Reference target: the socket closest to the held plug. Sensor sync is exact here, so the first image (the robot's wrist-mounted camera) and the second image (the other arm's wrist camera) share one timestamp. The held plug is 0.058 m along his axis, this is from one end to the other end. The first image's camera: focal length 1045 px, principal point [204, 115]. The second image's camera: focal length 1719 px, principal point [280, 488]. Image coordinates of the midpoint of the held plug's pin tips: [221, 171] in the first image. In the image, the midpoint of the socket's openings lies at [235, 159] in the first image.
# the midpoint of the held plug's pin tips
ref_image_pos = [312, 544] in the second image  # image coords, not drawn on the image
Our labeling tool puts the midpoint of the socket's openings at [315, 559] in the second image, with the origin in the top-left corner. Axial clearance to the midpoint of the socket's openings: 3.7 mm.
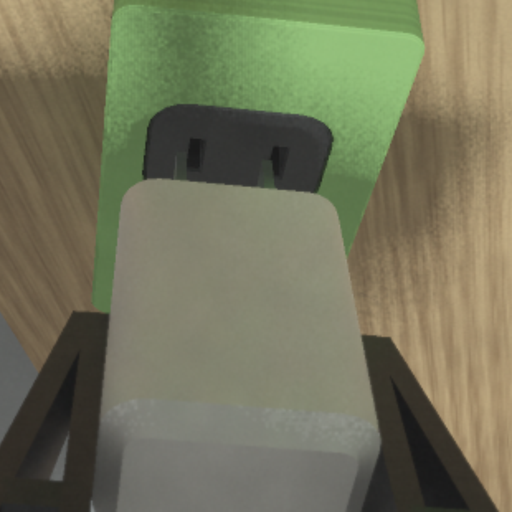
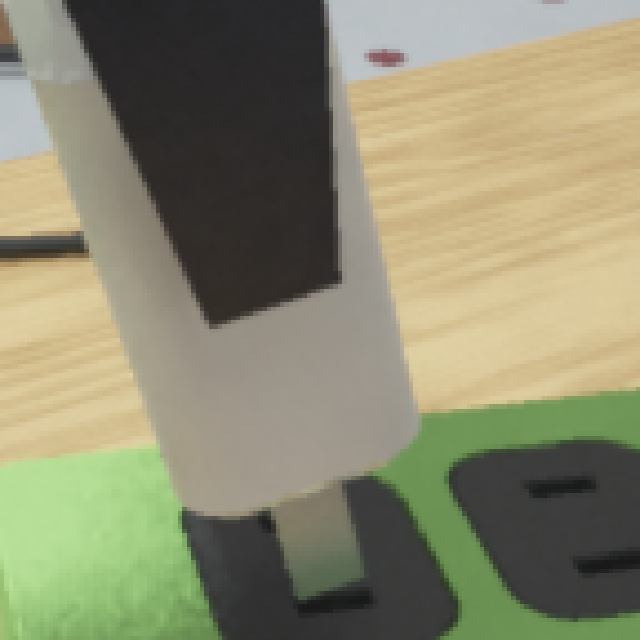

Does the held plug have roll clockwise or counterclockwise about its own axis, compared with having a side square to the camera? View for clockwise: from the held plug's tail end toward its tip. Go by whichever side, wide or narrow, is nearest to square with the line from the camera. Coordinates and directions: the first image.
Clockwise
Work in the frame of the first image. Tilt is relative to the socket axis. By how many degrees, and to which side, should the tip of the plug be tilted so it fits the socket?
1.9° to the right
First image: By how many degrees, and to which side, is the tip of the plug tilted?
1.9° to the left
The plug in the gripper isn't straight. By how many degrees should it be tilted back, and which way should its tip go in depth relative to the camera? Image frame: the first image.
14.8°, tip toward the camera
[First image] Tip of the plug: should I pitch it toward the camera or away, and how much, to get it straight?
Toward, 14.8°
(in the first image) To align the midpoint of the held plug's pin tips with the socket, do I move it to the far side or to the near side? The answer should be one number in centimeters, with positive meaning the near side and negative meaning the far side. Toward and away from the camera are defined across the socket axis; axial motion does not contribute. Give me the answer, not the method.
-0.14
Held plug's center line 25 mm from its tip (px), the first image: [226, 282]
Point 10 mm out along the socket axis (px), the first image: [235, 210]
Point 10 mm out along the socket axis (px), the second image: [319, 472]
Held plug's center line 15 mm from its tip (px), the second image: [275, 416]
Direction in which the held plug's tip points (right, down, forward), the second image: [0.22, 0.76, 0.61]
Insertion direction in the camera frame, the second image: [-0.03, 0.82, 0.58]
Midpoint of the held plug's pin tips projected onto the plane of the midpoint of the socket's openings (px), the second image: [310, 576]
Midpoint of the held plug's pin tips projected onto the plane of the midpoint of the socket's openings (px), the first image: [222, 153]
